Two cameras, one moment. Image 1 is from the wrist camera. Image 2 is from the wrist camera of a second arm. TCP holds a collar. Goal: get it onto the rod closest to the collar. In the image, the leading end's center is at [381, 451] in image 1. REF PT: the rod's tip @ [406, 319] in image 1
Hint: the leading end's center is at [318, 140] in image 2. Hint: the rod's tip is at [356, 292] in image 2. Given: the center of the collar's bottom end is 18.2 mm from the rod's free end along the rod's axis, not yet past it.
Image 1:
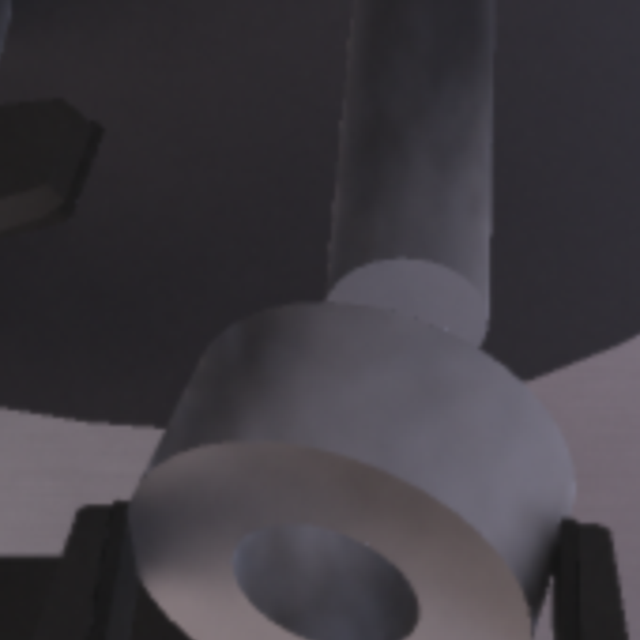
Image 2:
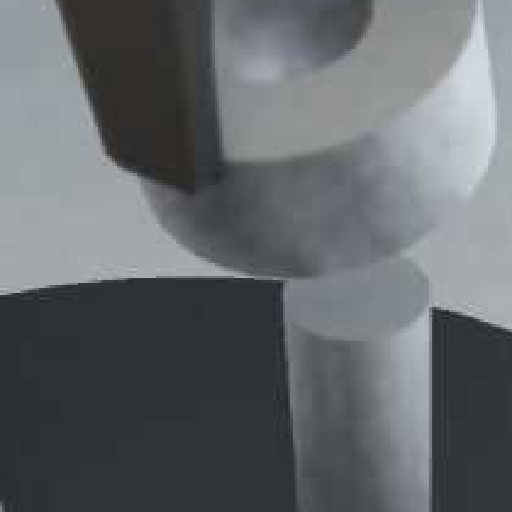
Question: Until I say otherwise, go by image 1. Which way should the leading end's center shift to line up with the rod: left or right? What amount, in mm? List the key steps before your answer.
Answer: Leading end at [381, 451], rod at [406, 319]
Gap along the axis ≈ 18.2 mm
Pushed straight on, it lands at [390, 296]
Its miss has a component of 16.7 px left
Scale that way ≈ 11.05 px/mm
Offset = 16.7 / 11.05 = 1.5 mm
So: 1.5 mm right
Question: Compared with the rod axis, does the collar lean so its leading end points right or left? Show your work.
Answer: Leading end at [381, 451]
10 mm back along its center line: [345, 540]
If it were straight, that would be at [375, 545]
The difference has a component of 29.9 px left
At about 12.36 px/mm, that's 29.9 / 12.36 = 2.4 mm
Its back end leans asin(2.4 / 10) = 14° that way, so its leading end points right
So: right
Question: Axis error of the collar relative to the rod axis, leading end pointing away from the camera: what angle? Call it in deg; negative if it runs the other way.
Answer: 0
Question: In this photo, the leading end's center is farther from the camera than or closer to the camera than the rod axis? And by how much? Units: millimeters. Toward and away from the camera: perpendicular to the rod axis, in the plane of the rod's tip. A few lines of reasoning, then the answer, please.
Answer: Image 1: leading end at [381, 451], rod at [406, 319]
Image 2: leading end at [318, 140], rod at [356, 292]
Let g be the gap along the axis, d the offset away from image 1's camera, and s the offset to the right in image 1
s ≈ -1.5 mm
In image 1 it looks 11.0 mm out along the axis: 0.71 g + 0.7 d = 11.0
In image 2 it looks 14.3 mm out along the axis: 0.77 g - 0.38 d + 0.51 s = 14.3
Solving: g = 18.2 mm, d = -2.8 mm
So: 2.8 mm closer
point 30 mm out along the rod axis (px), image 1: [391, 584]
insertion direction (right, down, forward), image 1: [0.03, -0.82, 0.58]
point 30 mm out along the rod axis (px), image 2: [347, 32]
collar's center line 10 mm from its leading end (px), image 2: [296, 62]
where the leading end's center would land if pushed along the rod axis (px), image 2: [325, 290]
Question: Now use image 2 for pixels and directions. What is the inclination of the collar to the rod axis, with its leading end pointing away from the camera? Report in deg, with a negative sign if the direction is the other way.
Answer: 11
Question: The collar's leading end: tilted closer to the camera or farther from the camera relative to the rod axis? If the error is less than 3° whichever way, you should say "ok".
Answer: farther
